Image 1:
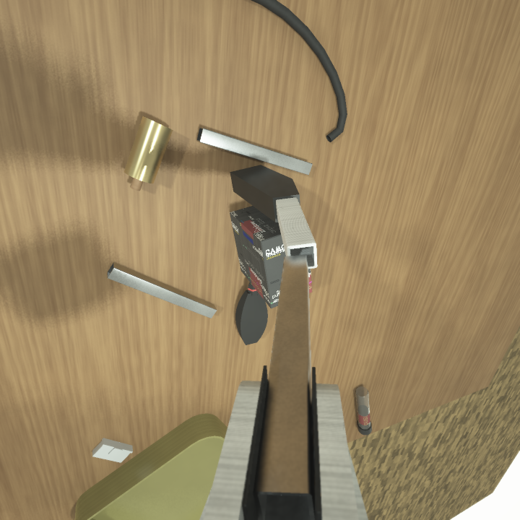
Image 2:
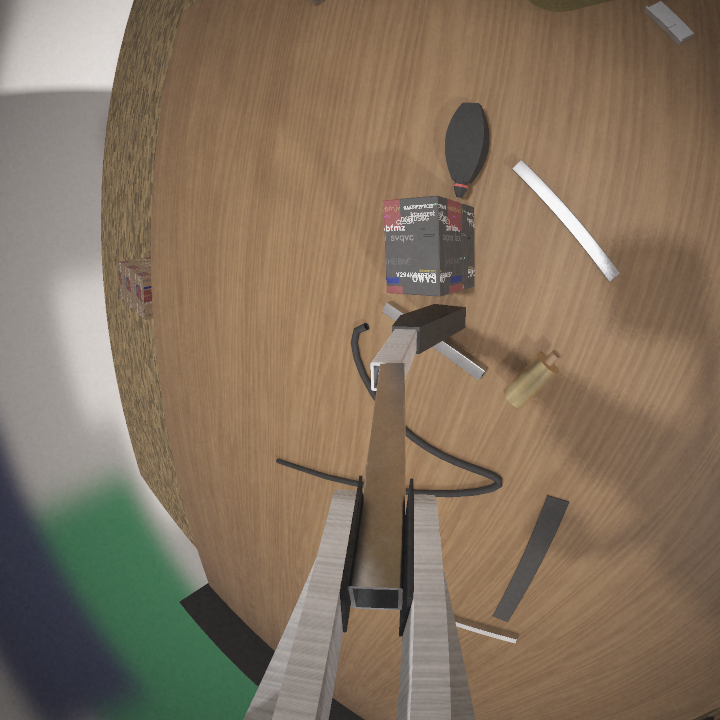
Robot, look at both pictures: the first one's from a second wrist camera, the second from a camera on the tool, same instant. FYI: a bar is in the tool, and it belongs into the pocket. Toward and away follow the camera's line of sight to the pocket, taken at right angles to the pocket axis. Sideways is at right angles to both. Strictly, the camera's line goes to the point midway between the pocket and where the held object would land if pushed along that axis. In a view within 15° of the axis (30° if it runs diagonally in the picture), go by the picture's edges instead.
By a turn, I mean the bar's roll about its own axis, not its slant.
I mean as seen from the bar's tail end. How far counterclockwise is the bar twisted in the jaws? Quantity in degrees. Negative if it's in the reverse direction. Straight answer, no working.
+4.5

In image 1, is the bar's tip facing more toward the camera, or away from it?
Away
